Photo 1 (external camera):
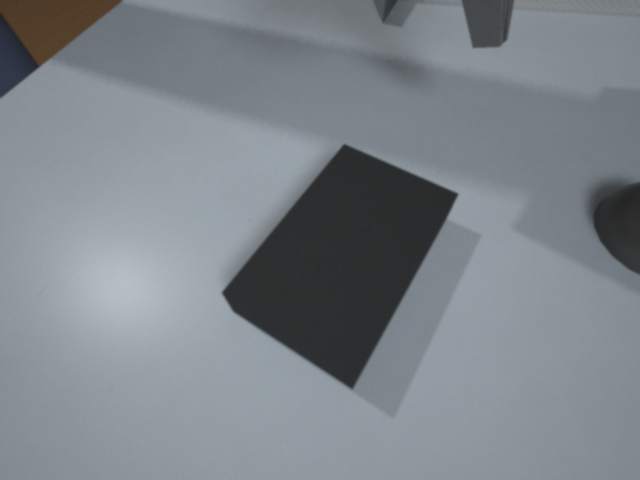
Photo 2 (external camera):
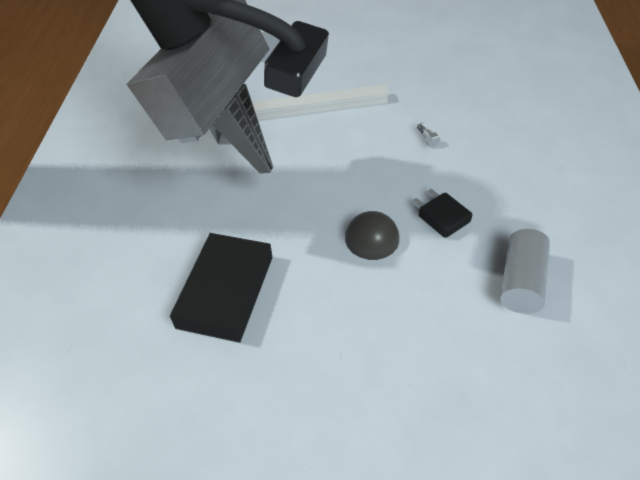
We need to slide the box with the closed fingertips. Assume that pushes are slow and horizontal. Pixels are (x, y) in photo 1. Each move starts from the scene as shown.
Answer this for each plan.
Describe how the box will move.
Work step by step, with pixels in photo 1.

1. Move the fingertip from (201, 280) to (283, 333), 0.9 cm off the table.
Center of mass: (347, 251)
Looking along the push, its line passes 4.8 cm right of the center of mass.
Pushing on the right turns it counterclockwise.
Answer: It slides, and turns counterclockwise by about 25° (seen from above).

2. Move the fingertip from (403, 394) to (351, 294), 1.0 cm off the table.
Center of mass: (347, 251)
Looking along the push, its line passes 0.7 cm left of the center of mass.
Pushing on the left turns it clockwise.
Answer: It slides, and turns clockwise by about 15° (seen from above).

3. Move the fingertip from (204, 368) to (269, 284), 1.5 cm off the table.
Center of mass: (347, 251)
Looking along the push, its line passes 2.0 cm left of the center of mass.
Pushing on the left turns it clockwise.
Answer: It slides, and turns clockwise by about 10° (seen from above).
